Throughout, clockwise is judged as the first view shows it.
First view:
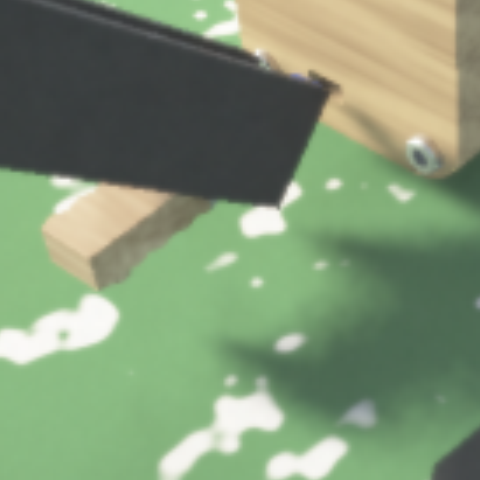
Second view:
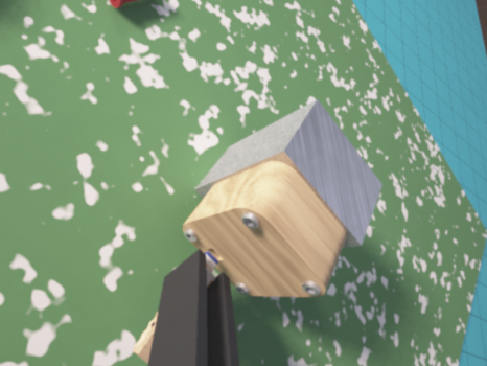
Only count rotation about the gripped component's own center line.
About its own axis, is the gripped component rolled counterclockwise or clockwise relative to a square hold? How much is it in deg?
0°
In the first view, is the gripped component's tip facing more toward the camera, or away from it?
away
